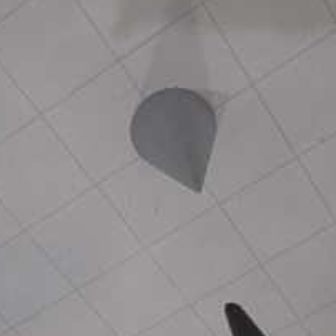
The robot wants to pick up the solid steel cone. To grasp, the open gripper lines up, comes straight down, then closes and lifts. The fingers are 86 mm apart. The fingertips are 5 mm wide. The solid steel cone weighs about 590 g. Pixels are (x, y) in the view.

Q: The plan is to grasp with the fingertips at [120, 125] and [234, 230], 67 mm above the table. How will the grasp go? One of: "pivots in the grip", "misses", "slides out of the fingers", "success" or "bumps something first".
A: slides out of the fingers
